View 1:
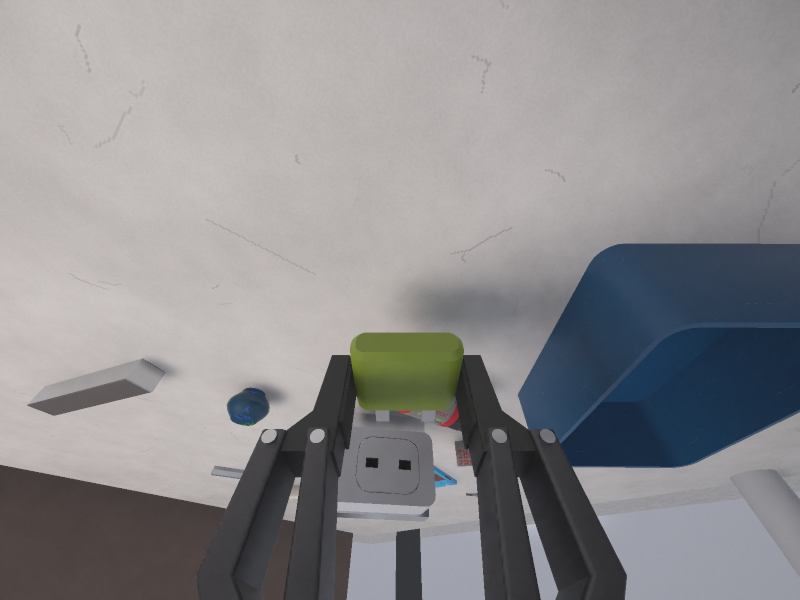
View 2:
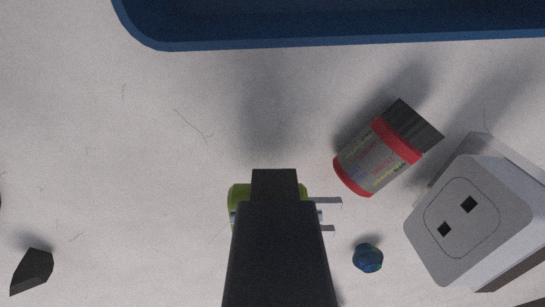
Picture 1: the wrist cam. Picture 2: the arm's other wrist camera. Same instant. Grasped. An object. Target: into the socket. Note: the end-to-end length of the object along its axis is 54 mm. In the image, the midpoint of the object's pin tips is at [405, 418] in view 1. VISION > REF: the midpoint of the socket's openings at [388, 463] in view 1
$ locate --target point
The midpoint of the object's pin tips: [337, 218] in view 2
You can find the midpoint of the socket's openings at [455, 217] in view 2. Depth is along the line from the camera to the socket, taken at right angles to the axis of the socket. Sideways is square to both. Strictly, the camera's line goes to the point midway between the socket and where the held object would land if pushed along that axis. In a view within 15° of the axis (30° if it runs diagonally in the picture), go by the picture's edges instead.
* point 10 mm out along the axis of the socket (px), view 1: [390, 458]
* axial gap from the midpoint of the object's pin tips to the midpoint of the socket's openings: 70.9 mm
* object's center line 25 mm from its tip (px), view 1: [405, 387]
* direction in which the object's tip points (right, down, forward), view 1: [0.00, 0.79, 0.61]

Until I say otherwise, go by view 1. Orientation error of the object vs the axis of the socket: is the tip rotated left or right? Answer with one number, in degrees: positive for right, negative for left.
12

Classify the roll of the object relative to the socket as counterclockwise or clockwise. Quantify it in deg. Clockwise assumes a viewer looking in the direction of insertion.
0°

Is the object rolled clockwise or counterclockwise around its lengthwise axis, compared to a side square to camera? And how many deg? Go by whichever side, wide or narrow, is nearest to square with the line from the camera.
2° counterclockwise
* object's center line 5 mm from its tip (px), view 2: [327, 218]

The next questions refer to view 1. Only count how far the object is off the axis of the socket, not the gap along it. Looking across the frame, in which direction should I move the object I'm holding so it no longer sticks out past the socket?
To the right.

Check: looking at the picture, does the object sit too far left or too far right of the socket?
Too far left

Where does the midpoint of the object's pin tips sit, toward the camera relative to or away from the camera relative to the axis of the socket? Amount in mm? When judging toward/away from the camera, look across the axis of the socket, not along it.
2.0 mm toward

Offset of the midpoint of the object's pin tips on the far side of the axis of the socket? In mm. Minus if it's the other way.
-2.0
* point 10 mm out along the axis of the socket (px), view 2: [440, 216]

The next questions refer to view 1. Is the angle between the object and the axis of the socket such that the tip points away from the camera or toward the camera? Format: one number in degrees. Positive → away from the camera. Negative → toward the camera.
-1
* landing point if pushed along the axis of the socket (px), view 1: [384, 465]
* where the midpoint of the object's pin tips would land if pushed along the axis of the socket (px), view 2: [454, 221]

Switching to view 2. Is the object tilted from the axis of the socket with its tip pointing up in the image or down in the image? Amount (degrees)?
2° up
